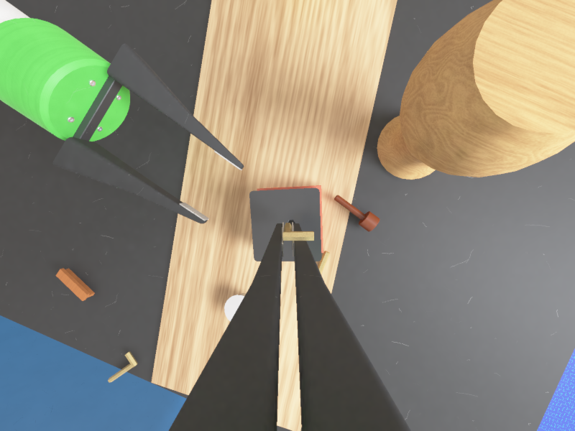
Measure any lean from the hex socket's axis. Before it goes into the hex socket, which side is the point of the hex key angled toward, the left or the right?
It's angled toward the left.
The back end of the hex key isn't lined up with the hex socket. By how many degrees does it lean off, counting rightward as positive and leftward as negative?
+8°
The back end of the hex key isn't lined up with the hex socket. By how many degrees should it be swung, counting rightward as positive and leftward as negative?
-8°
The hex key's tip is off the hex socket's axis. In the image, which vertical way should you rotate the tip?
Up
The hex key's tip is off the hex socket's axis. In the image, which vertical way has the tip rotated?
Down
